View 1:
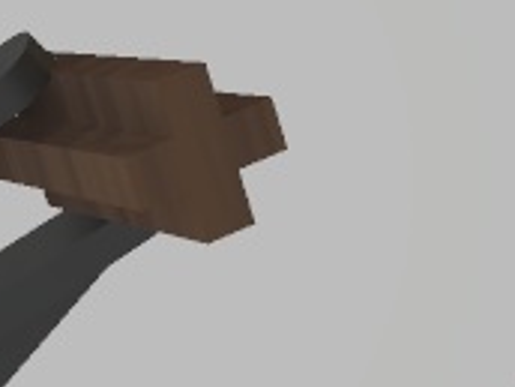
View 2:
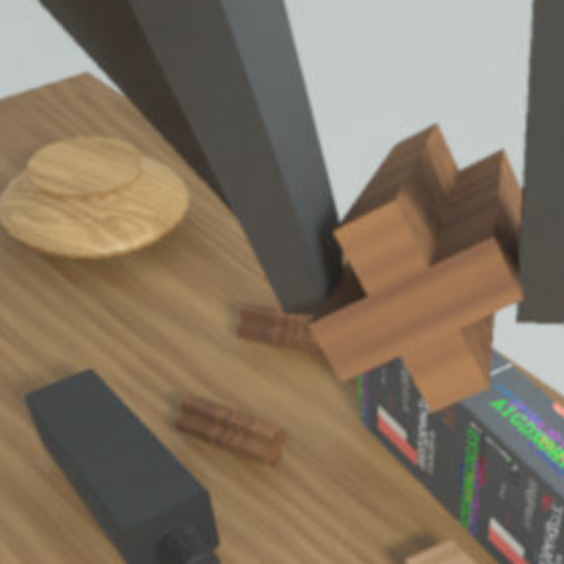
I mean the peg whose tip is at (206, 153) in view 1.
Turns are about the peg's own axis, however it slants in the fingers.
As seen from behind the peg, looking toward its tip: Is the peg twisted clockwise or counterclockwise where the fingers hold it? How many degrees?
Counterclockwise, 27°
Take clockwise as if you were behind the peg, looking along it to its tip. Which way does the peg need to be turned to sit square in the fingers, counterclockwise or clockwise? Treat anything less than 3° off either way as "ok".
Clockwise
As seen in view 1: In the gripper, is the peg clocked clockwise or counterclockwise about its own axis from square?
Clockwise
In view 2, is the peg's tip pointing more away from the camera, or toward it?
Away
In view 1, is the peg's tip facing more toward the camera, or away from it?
Toward
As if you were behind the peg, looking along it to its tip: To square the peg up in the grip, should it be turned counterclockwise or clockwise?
Clockwise
